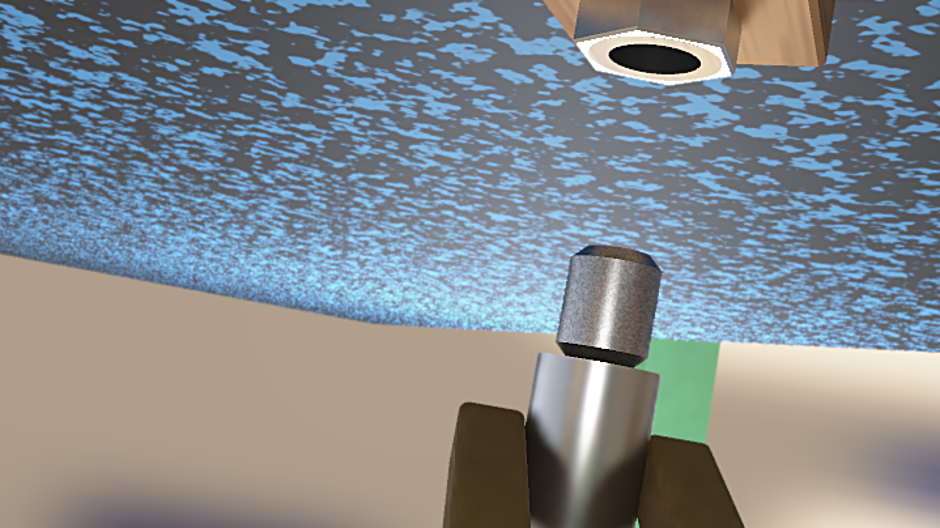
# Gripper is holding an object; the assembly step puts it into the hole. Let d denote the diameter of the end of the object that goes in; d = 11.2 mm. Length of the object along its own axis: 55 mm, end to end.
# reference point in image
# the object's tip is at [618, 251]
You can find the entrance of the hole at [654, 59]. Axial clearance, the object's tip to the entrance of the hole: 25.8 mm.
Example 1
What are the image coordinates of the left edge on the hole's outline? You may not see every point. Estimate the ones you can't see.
[608, 54]
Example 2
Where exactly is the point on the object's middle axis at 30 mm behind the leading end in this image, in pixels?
[576, 494]
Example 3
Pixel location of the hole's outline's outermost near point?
[656, 44]
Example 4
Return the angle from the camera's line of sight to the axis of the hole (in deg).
72°
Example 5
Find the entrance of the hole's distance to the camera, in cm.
14.2 cm
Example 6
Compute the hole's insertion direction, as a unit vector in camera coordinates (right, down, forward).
[0.17, -0.98, 0.08]
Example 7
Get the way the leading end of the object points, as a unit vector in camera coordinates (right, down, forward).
[0.18, -0.98, 0.08]
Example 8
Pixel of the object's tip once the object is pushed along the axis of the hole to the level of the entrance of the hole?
[651, 49]
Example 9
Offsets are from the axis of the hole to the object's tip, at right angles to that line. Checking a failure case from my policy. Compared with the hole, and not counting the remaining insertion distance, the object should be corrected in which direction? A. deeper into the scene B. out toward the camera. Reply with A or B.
A
